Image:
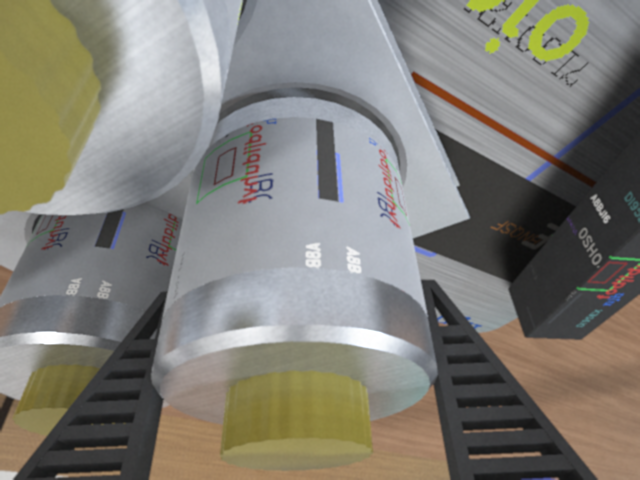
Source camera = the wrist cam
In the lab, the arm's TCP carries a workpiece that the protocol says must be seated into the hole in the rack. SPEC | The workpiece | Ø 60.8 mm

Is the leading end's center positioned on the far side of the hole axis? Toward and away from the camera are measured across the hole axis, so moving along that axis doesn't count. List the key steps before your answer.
Leading end at [298, 178], hole at [299, 179]
Gap along the axis ≈ 2.2 mm
Pushed straight in, it lands at [298, 173]
Its miss has a component of 5.9 px to the near side
Scale that way ≈ 2.38 px/mm
Offset = 5.9 / 2.38 = 2.5 mm
So: No
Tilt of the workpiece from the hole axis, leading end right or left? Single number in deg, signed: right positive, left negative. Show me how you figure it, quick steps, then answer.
Leading end at [298, 178]
50 mm back along its center line: [297, 328]
If it were straight, that would be at [296, 324]
The difference has a component of 1.3 px right
At about 4.23 px/mm, that's 1.3 / 4.23 = 0.3 mm
Its back end leans asin(0.3 / 50) = 0° that way
So: 0
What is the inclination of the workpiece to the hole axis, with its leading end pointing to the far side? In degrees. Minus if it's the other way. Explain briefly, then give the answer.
If it were straight, the workpiece would be seen about 43° from end-on
It's seen about 45° from end-on
Its back end leans 45 - 43 = 2° to the far side, so its leading end points to the near side
So: -2
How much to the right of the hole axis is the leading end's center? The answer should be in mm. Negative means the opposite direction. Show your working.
Leading end at [298, 178], hole at [299, 179]
Gap along the axis ≈ 2.2 mm
Pushed straight in, it lands at [298, 173]
Its miss has a component of 1.3 px left
Scale that way ≈ 3.21 px/mm
Offset = 1.3 / 3.21 = 0.4 mm
So: -0.4
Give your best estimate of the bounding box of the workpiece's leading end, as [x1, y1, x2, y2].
[203, 100, 390, 235]
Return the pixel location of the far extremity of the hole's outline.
[298, 242]
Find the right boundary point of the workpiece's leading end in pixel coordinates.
[389, 180]
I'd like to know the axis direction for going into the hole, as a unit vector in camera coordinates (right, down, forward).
[-0.03, -0.78, 0.63]
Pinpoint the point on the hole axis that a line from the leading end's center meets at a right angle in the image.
[299, 184]
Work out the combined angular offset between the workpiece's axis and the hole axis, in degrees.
2°
